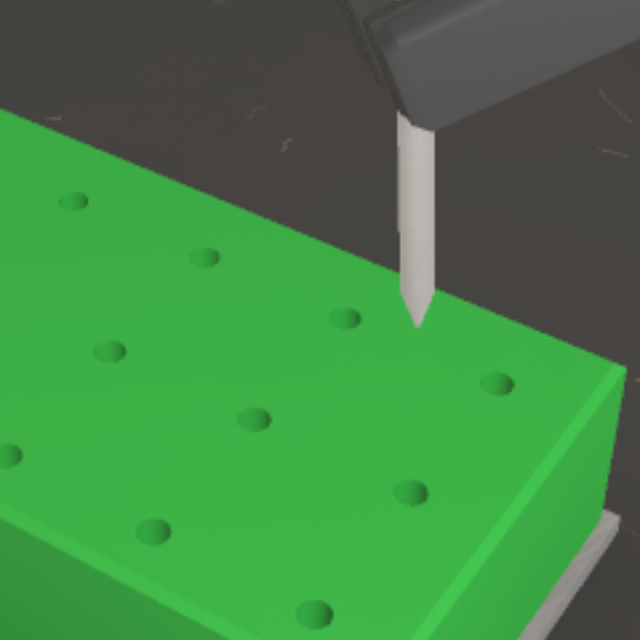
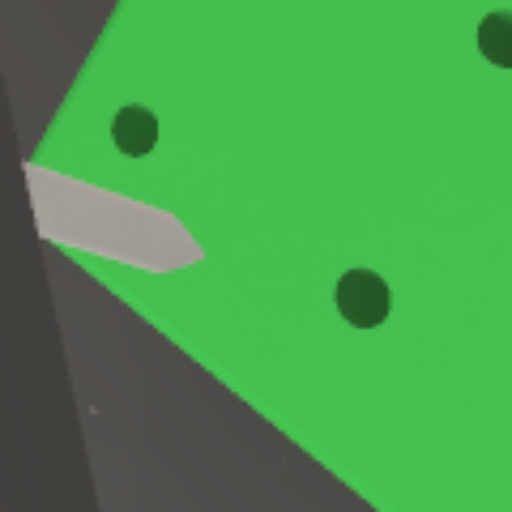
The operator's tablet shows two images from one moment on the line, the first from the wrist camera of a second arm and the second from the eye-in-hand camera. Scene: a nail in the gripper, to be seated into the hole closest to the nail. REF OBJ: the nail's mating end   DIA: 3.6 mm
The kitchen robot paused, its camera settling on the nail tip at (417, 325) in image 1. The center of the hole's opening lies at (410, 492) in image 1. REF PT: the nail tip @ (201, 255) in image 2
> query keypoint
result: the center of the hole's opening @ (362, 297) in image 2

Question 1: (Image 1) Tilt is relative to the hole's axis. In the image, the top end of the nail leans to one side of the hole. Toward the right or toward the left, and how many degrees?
Toward the left, 3°
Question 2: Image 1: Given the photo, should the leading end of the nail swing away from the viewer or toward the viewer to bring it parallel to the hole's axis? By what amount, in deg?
toward, 3°
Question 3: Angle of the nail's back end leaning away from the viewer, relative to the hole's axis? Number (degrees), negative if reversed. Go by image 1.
-3
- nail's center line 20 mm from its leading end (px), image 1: (416, 187)
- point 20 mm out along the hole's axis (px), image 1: (420, 369)
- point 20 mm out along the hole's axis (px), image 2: (250, 276)
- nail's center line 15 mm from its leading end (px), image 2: (80, 214)
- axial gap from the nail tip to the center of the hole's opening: 27 mm
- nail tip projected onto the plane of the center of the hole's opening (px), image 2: (357, 286)
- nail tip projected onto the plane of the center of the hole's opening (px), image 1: (404, 494)
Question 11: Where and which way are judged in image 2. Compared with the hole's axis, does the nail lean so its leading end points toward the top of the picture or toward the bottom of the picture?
down
